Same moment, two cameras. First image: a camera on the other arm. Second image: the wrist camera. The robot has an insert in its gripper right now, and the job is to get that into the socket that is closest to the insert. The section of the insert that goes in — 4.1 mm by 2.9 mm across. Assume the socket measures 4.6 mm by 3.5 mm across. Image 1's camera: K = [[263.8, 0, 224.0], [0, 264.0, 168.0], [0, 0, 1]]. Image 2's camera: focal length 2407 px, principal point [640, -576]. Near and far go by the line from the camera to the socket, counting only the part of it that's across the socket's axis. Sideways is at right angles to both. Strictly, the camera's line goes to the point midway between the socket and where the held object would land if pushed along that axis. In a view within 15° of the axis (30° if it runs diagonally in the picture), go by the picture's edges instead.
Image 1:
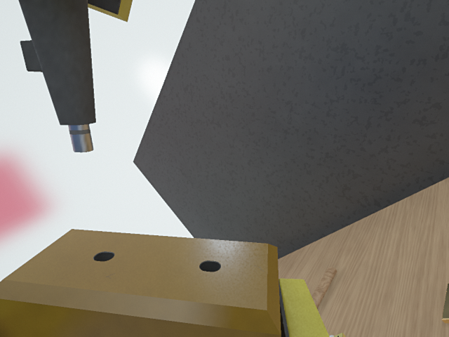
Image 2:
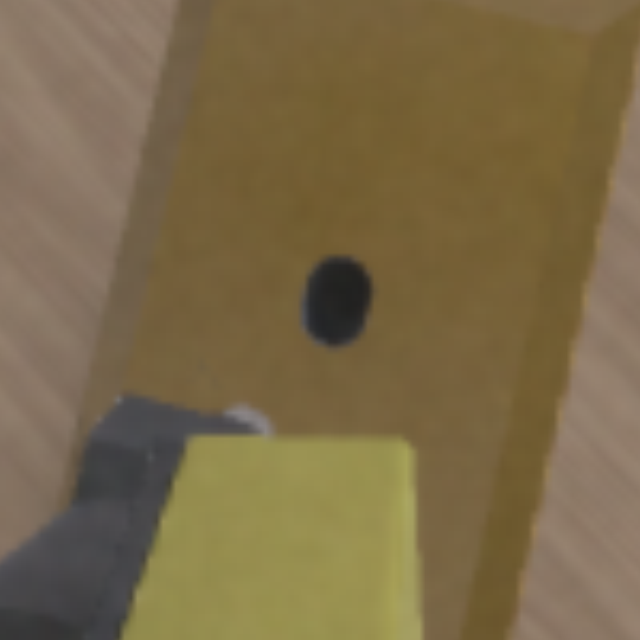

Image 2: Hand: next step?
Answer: It's lined up and straight, so slide it straight in.
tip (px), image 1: [83, 150]
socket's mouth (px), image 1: [104, 256]
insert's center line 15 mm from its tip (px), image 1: [68, 74]
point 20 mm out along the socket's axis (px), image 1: [89, 177]
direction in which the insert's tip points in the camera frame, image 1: [0.03, 0.95, 0.30]
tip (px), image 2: [238, 453]
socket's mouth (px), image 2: [336, 301]
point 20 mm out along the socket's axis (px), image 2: [261, 416]
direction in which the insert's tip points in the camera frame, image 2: [0.04, 0.11, 0.99]
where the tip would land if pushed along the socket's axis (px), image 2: [340, 298]
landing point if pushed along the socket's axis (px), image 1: [103, 255]

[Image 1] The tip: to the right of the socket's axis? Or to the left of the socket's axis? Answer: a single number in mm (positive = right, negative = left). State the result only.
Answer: -0.1
